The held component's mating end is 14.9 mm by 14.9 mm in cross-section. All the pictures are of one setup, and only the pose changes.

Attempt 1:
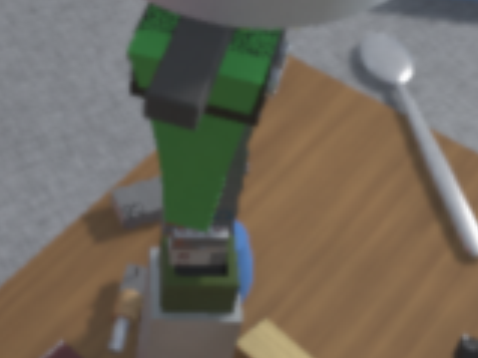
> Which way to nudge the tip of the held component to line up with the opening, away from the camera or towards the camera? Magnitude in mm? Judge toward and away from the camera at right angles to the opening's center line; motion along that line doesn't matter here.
0 mm
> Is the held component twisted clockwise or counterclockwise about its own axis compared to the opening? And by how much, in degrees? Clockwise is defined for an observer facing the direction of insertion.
Counterclockwise, 2 degrees
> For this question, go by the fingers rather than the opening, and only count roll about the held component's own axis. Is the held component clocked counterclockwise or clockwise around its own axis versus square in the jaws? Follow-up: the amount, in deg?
Counterclockwise, 20 degrees
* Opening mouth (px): (200, 255)
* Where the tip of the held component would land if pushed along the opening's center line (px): (193, 253)
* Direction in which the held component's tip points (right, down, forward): [0.04, 0.61, 0.79]

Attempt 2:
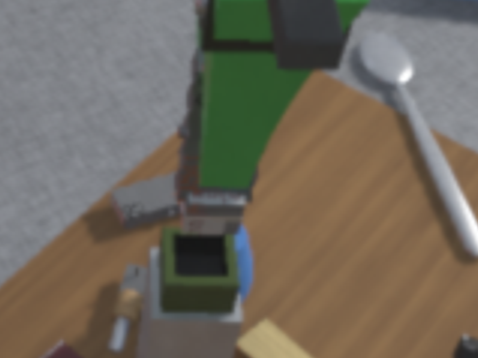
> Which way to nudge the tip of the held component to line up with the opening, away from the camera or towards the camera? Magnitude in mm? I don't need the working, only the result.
0 mm
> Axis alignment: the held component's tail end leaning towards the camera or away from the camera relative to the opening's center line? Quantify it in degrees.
0 degrees
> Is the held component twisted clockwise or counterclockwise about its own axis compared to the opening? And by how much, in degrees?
0 degrees
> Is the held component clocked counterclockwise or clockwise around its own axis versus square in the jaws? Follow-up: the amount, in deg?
0 degrees
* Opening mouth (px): (200, 255)
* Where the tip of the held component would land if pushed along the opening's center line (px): (200, 255)
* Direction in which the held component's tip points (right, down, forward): [0.01, 0.61, 0.80]

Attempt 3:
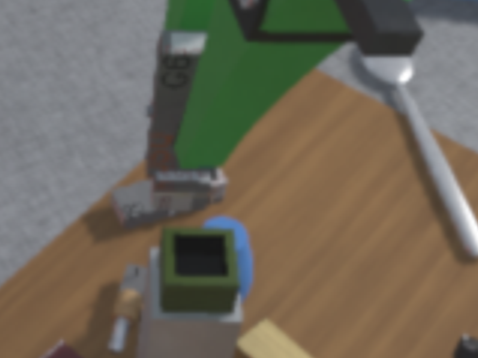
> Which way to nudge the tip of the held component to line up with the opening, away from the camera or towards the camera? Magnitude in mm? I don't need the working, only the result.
Towards, 12 mm
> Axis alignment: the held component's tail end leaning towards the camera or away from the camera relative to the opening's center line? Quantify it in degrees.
0 degrees
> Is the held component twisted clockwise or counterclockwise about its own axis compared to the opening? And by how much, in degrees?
Clockwise, 1 degree
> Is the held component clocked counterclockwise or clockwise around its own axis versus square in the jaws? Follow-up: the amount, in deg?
Clockwise, 13 degrees
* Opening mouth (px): (200, 255)
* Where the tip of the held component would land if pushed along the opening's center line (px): (173, 217)
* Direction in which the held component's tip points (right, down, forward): [0.01, 0.61, 0.80]

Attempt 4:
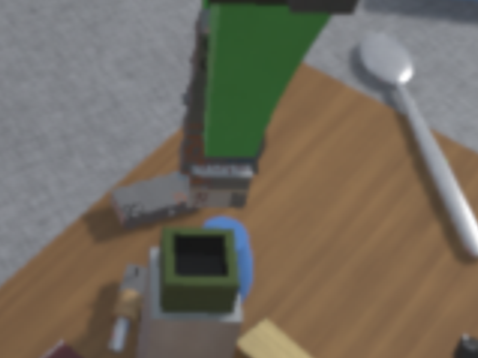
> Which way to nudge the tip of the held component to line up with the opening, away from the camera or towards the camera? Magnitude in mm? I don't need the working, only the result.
0 mm
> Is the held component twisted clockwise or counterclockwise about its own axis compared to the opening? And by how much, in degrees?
0 degrees
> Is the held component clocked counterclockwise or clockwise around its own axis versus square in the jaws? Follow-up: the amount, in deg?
0 degrees
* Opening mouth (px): (200, 255)
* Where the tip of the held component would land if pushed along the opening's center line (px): (200, 255)
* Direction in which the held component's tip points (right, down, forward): [0.01, 0.61, 0.80]

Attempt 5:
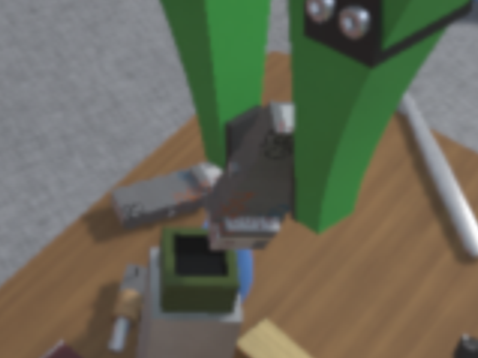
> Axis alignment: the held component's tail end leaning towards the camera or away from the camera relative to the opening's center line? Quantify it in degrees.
Towards, 9 degrees
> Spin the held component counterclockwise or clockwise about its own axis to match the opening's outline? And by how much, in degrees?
Clockwise, 8 degrees
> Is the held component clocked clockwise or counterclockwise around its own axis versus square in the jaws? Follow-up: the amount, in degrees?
Clockwise, 29 degrees
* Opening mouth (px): (200, 255)
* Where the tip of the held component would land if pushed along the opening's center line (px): (225, 257)
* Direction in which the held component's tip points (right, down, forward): [-0.16, 0.42, 0.89]

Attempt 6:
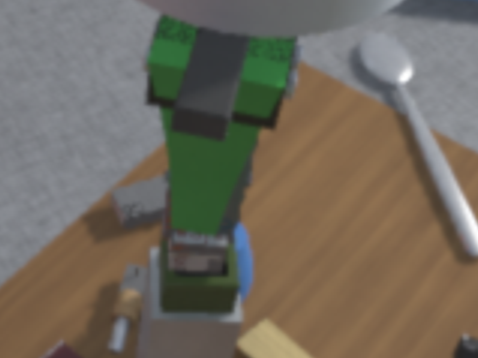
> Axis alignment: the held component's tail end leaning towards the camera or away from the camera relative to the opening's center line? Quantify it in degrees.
Towards, 1 degree
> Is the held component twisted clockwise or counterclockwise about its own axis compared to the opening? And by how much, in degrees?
Clockwise, 3 degrees
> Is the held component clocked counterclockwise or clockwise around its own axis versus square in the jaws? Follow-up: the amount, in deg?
Counterclockwise, 11 degrees
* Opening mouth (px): (200, 255)
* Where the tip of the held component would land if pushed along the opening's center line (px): (193, 254)
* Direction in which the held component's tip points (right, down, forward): [0.01, 0.60, 0.80]
